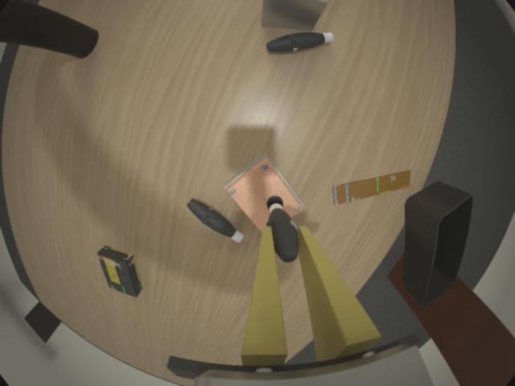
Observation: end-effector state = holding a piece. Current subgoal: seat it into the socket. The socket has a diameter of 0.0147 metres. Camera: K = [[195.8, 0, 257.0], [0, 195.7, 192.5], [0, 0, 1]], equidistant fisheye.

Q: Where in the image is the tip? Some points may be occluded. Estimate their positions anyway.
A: x=276, y=209
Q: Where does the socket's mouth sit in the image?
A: x=275, y=204
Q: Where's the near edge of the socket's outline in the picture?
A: x=273, y=197
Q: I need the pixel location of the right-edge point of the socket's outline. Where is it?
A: x=282, y=202
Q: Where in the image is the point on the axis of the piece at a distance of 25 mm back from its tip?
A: x=279, y=219
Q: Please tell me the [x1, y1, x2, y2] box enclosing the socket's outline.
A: [267, 197, 282, 211]
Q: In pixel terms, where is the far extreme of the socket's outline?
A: x=276, y=210
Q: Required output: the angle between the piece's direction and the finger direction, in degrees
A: 8.0
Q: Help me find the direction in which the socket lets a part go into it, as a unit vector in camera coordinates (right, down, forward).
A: [0.00, -0.30, 0.95]
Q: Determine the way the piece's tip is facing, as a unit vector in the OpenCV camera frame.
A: [-0.01, -0.27, 0.96]
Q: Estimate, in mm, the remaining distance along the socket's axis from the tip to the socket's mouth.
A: Unclear at this size: about 0 to 17 mm. A closer look would settle it.
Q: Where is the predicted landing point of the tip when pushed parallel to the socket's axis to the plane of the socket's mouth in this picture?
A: x=275, y=205
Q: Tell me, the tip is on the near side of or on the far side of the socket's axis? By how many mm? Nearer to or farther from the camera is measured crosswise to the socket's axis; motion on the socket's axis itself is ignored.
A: 1.7 mm to the far side
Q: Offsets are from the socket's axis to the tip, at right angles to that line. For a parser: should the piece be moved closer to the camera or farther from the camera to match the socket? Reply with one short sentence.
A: It should be moved closer to the camera.
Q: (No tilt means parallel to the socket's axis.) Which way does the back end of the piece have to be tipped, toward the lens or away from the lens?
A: Away from the lens
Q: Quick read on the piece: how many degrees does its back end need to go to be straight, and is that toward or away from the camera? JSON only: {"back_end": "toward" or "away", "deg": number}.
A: {"back_end": "away", "deg": 1.6}
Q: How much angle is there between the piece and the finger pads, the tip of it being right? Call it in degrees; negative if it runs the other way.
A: -0.6
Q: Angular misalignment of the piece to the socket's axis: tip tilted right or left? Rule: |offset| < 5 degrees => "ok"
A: ok
